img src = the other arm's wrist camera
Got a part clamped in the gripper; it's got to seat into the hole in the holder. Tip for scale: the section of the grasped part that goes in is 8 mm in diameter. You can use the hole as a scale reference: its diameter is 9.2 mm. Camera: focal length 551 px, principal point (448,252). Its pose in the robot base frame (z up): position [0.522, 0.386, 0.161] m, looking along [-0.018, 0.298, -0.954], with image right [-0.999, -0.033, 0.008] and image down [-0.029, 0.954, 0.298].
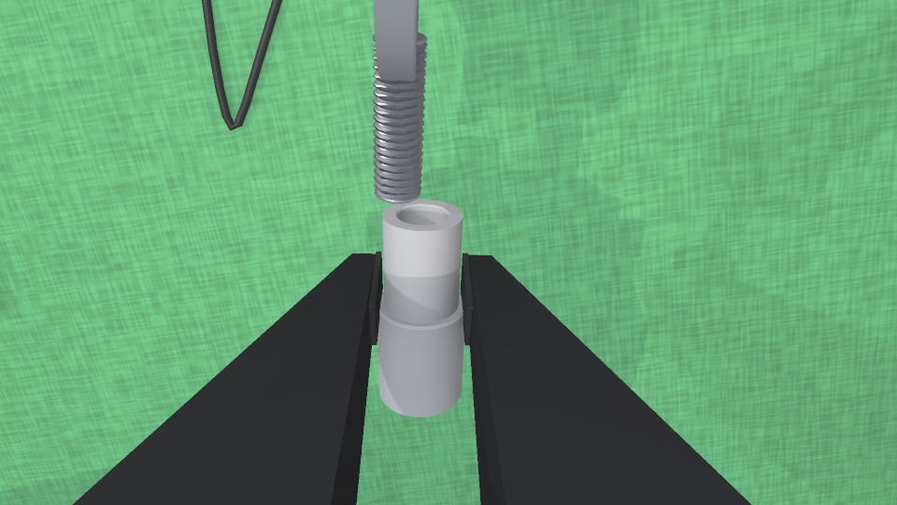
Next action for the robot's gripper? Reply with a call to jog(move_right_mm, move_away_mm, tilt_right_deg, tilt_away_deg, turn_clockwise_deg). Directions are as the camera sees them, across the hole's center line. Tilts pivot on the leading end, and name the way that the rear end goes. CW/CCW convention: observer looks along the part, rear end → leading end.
jog(4.4, 4.8, -1, 7, 0)

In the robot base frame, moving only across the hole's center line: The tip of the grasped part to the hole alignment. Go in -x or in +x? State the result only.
-x

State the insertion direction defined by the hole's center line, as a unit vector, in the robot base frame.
[0.00, 0.99, -0.17]

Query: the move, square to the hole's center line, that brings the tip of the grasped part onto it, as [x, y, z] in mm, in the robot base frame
[-4.1, -0.8, -4.9]

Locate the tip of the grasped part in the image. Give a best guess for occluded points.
(397,193)

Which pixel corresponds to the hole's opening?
(422,214)

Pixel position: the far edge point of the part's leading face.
(398,182)

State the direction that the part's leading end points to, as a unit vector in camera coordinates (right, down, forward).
[-0.07, 0.83, 0.56]

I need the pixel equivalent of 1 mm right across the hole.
5.6

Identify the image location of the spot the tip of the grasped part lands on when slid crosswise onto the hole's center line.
(423,183)

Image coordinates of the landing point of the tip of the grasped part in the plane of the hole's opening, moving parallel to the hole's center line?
(397,224)

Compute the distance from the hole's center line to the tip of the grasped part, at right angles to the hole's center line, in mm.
6.5 mm

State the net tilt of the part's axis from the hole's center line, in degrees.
7 deg
